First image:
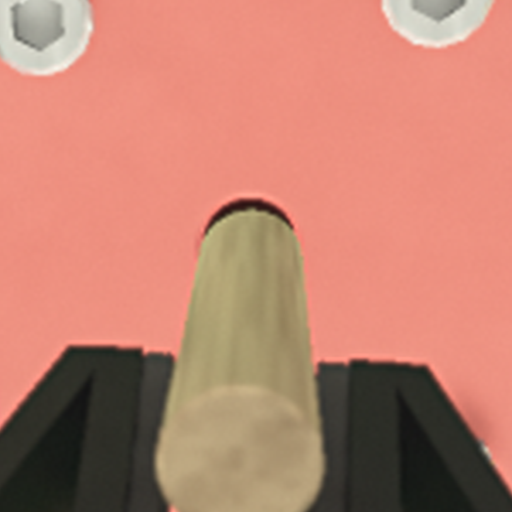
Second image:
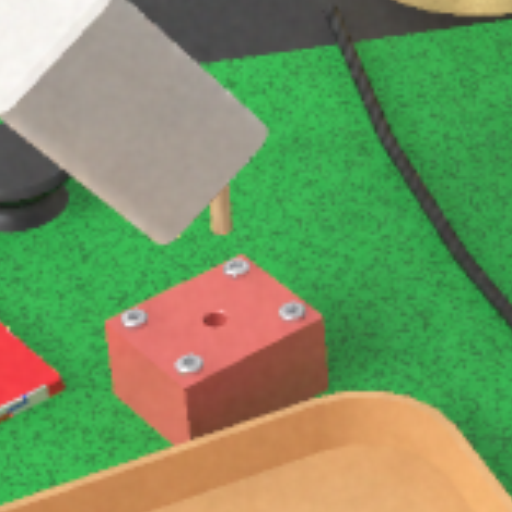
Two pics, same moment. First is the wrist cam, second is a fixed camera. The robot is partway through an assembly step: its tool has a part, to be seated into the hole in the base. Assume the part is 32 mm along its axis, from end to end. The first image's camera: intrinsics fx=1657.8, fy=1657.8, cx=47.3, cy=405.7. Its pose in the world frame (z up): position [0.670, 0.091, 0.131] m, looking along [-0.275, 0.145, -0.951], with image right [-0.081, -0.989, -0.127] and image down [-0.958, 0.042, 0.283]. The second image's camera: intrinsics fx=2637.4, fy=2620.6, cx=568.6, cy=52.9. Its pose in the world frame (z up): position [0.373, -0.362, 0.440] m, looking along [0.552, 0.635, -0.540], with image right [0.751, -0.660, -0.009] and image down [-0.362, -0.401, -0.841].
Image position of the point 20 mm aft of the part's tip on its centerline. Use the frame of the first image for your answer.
[244, 367]
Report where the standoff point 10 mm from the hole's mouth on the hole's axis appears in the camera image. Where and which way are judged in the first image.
[247, 276]
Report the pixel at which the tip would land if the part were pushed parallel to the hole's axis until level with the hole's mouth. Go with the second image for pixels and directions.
[231, 312]
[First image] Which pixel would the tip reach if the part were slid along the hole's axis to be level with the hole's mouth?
[255, 178]
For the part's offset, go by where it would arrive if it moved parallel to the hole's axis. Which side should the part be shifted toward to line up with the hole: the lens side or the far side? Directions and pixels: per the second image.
the lens side
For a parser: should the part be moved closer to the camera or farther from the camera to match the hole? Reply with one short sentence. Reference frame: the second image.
It should be moved closer to the camera.
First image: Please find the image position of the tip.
[250, 261]
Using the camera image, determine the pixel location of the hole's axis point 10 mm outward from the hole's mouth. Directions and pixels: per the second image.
[212, 287]
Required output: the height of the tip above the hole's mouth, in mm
26
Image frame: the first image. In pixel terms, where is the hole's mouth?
[249, 244]
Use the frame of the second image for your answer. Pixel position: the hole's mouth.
[215, 318]
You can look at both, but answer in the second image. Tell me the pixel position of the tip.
[222, 229]
